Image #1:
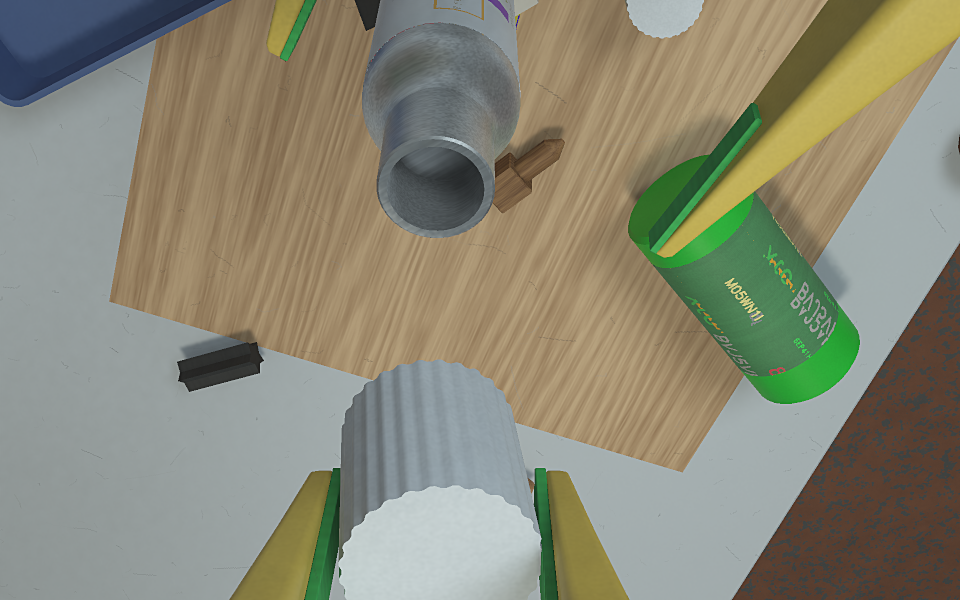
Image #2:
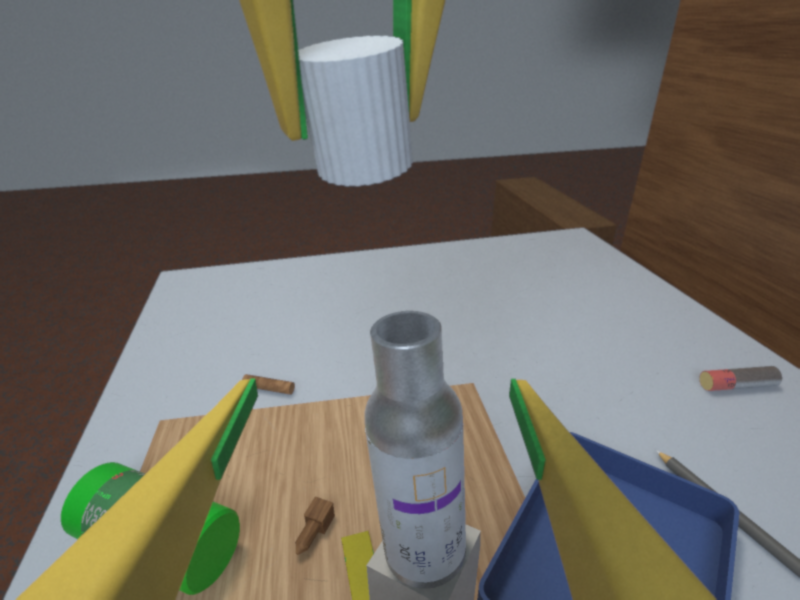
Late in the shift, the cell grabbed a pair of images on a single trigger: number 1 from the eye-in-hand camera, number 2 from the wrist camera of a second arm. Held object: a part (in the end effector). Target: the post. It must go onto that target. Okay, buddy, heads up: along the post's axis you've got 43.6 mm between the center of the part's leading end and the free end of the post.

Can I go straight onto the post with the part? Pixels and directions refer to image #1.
No. Tilt the part's back end 5.3° to the left and 9.1° away from the viewer, pivoting on its leading end. Move the part 1.2 mm to the left and 15.4 mm toward the viewer. Then slide it straight on.
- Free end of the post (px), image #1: [435, 189]
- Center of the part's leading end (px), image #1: [428, 433]
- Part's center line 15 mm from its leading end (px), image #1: [435, 498]
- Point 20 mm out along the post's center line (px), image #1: [431, 256]
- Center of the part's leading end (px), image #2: [365, 164]
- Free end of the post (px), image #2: [405, 327]
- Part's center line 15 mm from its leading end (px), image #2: [356, 107]
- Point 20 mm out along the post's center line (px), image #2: [399, 263]
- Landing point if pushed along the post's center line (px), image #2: [381, 306]
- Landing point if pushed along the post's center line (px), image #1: [438, 263]
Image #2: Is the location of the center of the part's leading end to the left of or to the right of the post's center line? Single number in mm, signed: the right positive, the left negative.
-6.5
